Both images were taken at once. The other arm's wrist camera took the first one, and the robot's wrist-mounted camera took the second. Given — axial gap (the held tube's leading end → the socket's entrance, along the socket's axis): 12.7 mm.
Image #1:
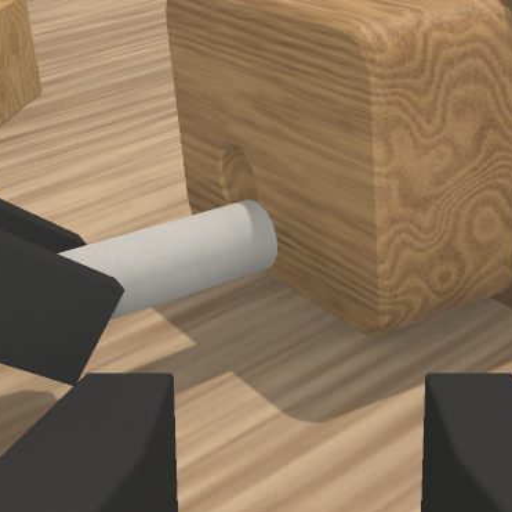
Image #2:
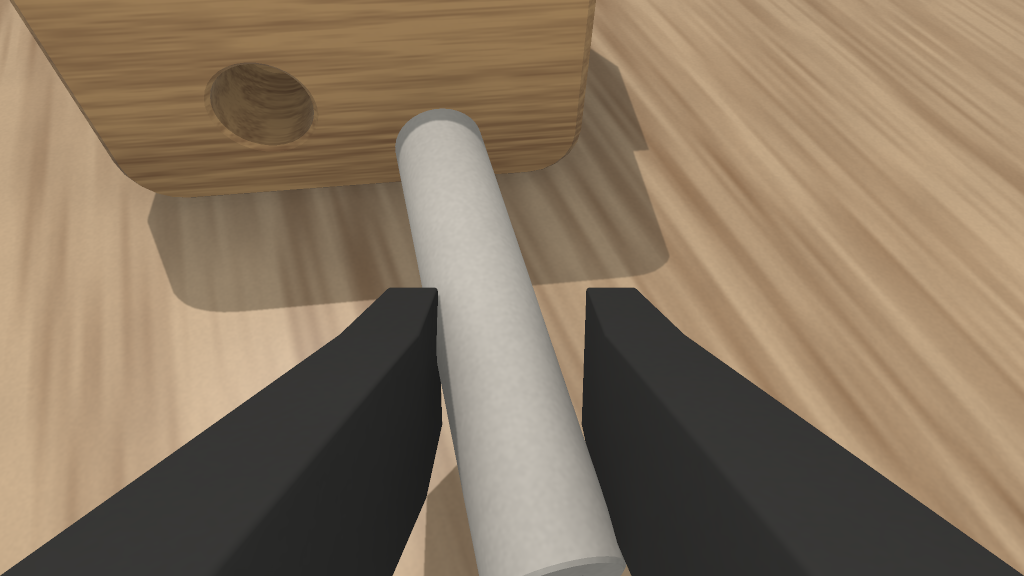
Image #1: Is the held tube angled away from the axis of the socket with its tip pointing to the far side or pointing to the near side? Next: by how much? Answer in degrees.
7.1° to the far side

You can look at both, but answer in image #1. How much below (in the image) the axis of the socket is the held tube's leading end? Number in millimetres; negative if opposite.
12.5

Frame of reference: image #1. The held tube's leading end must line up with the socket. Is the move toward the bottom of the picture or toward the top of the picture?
up

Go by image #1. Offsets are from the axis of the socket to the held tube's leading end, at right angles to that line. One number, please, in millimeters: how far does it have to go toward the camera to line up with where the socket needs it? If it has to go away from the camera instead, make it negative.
-29.0 mm

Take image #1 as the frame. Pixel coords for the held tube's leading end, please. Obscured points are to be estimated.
(255, 234)

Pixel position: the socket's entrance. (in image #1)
(237, 182)

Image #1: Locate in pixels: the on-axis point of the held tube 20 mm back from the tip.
(176, 259)

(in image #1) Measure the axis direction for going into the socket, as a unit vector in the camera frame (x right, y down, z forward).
[0.85, -0.30, 0.43]

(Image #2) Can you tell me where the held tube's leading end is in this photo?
(439, 146)

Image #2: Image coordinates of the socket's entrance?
(262, 110)

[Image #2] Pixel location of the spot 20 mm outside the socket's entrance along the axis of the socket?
(248, 186)

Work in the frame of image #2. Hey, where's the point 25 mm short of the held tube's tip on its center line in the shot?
(466, 247)

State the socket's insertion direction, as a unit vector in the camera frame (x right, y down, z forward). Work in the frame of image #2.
[-0.12, -0.79, 0.60]

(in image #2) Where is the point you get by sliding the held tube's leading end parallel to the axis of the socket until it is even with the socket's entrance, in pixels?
(435, 101)

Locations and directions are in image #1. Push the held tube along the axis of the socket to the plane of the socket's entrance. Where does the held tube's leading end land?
(306, 220)

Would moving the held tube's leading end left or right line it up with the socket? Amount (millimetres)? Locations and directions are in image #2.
30.8 mm left

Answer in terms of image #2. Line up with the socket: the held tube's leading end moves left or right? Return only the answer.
left
